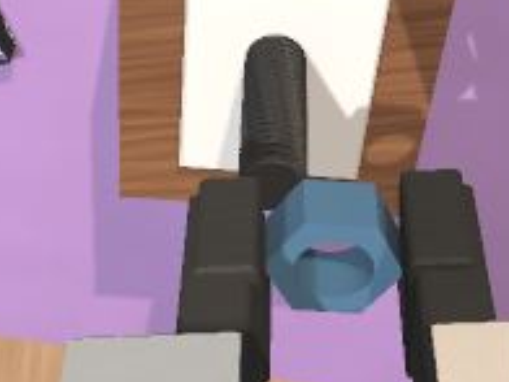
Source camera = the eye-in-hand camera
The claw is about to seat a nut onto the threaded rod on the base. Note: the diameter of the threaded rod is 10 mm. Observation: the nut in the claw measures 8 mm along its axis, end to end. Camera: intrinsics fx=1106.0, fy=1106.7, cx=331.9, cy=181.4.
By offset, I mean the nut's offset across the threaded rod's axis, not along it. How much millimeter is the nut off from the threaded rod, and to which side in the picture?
7.9 mm to the right

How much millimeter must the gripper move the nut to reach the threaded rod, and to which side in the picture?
7.9 mm to the left
